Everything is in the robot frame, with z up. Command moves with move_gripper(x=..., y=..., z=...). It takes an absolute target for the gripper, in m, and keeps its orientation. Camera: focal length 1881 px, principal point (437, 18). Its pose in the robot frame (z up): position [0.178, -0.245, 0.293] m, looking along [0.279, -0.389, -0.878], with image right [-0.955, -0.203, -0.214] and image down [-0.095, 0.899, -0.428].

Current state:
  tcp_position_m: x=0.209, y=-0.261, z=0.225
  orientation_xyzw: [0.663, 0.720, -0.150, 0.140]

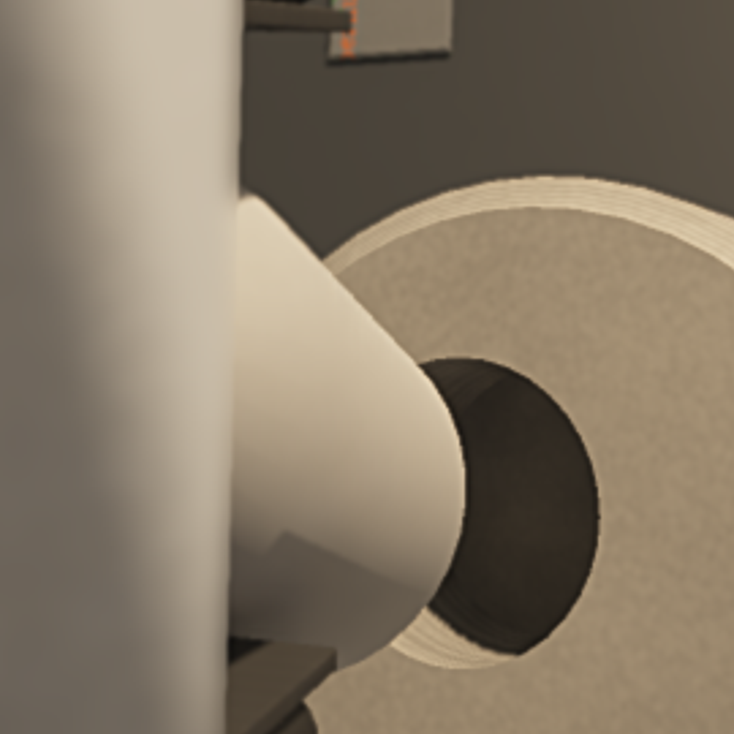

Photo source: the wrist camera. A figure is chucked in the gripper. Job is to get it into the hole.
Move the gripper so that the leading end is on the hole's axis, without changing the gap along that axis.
move_gripper(x=0.209, y=-0.259, z=0.225)

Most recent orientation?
[0.663, 0.720, -0.150, 0.140]

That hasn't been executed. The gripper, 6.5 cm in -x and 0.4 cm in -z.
move_gripper(x=0.144, y=-0.261, z=0.221)
